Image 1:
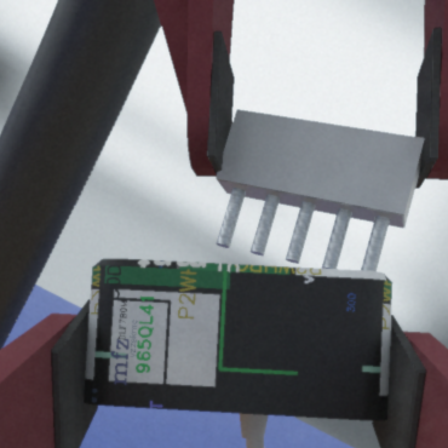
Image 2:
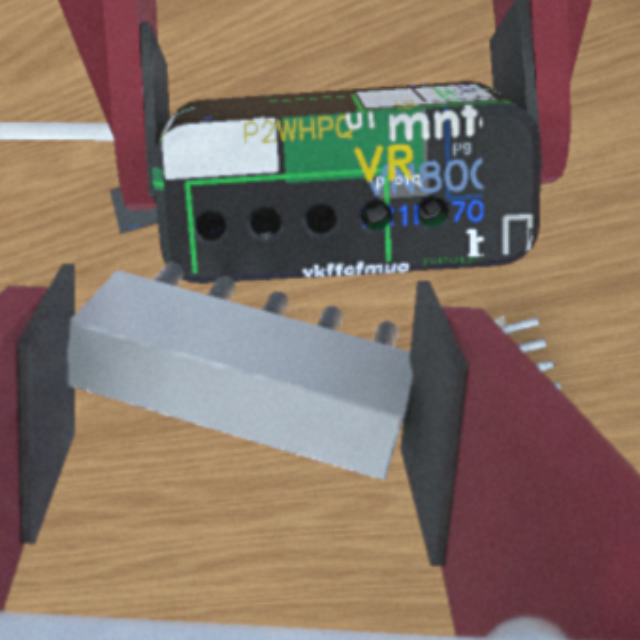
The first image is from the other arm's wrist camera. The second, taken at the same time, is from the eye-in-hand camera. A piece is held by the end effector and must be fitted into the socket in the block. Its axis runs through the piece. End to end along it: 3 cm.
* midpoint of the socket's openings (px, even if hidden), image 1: (260, 273)
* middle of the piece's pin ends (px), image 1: (292, 261)
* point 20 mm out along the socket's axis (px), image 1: (265, 173)
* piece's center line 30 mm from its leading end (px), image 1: (329, 131)
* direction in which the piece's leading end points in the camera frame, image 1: [-0.28, 0.95, -0.12]
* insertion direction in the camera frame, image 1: [-0.05, 1.00, -0.06]
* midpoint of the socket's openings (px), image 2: (321, 219)
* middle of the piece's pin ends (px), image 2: (278, 301)
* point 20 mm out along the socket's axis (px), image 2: (329, 259)
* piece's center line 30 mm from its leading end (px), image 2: (225, 400)
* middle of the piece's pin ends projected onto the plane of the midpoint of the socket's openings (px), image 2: (278, 292)
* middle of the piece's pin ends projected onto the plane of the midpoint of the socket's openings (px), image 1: (291, 280)
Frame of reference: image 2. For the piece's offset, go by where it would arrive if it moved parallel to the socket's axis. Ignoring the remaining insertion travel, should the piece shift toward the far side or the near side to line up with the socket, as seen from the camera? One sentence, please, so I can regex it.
It should shift toward the near side.
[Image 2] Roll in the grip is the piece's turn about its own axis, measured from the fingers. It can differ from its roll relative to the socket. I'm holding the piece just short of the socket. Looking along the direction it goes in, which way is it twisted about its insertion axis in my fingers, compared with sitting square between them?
Clockwise
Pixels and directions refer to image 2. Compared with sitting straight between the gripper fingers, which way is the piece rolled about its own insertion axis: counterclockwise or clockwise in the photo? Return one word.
clockwise
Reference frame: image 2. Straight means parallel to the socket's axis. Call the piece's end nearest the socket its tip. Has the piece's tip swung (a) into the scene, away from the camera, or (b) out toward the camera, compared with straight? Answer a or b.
b
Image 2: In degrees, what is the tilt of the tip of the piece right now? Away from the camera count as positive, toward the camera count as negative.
-3°
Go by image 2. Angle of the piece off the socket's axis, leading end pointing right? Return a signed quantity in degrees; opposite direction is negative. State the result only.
13
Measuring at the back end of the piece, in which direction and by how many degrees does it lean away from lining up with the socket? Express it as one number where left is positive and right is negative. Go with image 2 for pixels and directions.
+13°
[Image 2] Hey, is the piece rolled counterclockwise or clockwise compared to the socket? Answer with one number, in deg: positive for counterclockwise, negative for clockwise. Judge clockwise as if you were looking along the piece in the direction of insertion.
-15
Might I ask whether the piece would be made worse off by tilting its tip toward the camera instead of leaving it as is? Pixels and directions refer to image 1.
Yes
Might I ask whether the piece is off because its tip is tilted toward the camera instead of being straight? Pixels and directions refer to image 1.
Yes
